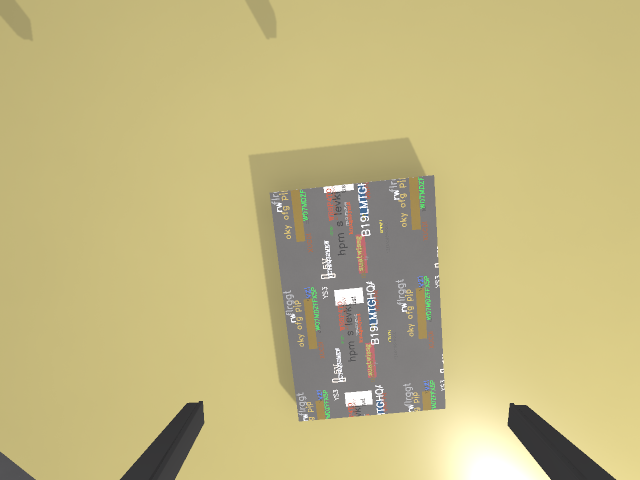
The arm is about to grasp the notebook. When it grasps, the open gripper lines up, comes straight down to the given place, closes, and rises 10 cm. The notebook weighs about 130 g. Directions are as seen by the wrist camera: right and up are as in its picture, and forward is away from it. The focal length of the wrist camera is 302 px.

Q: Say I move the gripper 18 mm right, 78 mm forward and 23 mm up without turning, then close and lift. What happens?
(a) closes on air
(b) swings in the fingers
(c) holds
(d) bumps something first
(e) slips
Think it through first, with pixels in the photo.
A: Open fingertips: [281, 302] and [458, 302]
Their height above the table: 6 mm
Way in: clear.
The fingers overlap it by 7 mm from their tips.
Width at the pads: 92 mm
Once gripped, the pads press on it about 5° from head-on.
Weight: about 130 g
Center of mass: [360, 302], 1 mm horizontally from the middle of where it's gripped
The pads can hold that.
Answer: c

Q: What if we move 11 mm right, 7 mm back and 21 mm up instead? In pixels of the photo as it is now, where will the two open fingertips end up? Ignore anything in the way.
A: [228, 360] and [554, 362]

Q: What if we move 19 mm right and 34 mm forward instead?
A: [271, 370] and [502, 371]

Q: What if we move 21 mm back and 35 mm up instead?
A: [175, 331] and [555, 333]

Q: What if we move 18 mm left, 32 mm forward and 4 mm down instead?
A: [192, 381] and [426, 382]
